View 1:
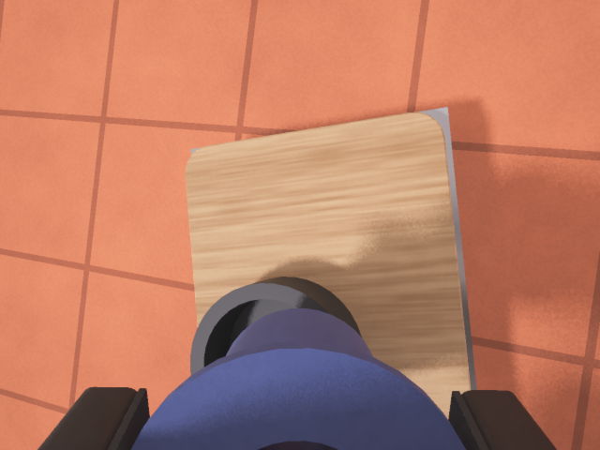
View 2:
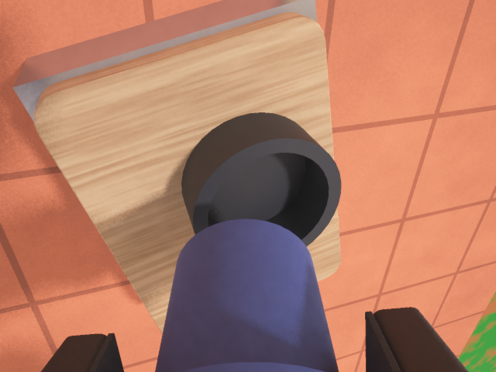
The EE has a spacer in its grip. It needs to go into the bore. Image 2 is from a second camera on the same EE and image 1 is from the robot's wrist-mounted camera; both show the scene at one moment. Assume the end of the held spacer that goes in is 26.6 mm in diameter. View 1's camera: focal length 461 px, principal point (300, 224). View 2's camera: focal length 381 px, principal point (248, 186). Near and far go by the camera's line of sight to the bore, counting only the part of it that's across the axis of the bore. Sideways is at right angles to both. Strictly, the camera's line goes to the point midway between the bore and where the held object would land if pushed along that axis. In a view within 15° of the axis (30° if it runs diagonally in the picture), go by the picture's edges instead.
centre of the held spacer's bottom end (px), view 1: (299, 386)
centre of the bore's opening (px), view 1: (267, 370)
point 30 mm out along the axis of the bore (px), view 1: (190, 433)
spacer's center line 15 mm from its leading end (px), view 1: (298, 433)
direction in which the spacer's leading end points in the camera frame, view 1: [0.00, -0.08, 1.00]
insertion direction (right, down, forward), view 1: [0.29, 0.01, 0.96]
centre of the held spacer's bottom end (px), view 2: (244, 274)
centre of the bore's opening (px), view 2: (270, 209)
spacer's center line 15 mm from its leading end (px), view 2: (246, 341)
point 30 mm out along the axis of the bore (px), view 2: (338, 318)
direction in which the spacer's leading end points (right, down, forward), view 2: [-0.02, -0.52, 0.85]
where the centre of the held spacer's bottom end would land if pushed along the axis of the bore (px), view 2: (226, 231)
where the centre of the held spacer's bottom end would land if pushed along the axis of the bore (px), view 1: (319, 364)
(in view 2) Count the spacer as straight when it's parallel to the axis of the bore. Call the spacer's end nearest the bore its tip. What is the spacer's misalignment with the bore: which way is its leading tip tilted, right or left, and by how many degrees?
Right, 15 degrees
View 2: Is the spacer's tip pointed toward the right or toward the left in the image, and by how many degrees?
Toward the right, 15°
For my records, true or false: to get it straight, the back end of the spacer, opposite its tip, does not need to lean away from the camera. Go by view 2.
False
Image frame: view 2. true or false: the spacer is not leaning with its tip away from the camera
false
